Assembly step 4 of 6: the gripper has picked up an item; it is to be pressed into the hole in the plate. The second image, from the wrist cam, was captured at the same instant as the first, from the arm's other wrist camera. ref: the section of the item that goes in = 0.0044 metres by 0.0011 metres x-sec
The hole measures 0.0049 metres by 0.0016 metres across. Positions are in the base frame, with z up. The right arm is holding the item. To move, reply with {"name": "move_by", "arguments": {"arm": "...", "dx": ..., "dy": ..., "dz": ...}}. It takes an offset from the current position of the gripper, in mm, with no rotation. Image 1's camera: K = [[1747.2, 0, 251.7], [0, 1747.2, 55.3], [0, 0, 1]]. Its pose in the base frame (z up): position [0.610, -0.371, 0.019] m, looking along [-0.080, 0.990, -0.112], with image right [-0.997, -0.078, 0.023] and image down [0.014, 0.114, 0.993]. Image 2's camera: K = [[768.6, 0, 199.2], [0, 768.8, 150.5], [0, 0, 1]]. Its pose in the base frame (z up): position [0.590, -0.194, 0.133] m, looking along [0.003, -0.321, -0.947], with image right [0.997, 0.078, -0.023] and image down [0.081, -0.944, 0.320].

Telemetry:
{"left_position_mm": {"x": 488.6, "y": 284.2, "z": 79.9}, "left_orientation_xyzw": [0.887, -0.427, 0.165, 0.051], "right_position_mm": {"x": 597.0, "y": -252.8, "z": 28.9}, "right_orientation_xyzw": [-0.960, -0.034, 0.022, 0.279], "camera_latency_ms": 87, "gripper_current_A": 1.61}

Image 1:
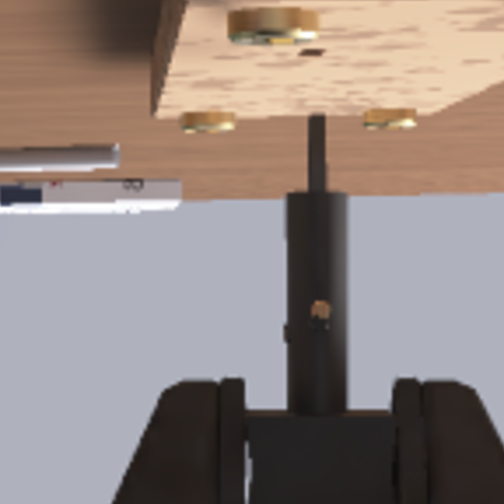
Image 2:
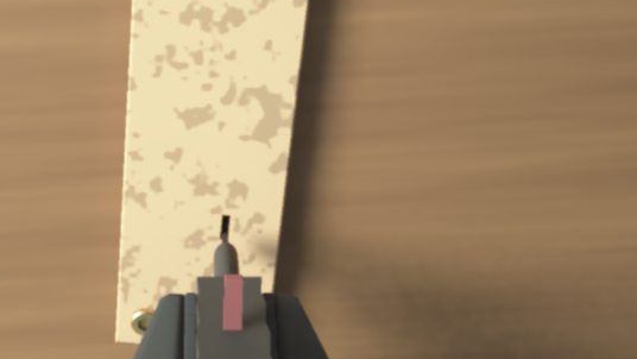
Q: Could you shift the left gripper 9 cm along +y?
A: {"name": "move_by", "arguments": {"arm": "left", "dx": 0.0, "dy": 90.0, "dz": 0.0}}

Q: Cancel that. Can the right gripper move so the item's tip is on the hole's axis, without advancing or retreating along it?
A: {"name": "move_by", "arguments": {"arm": "right", "dx": 0.1, "dy": 1.1, "dz": 0.0}}
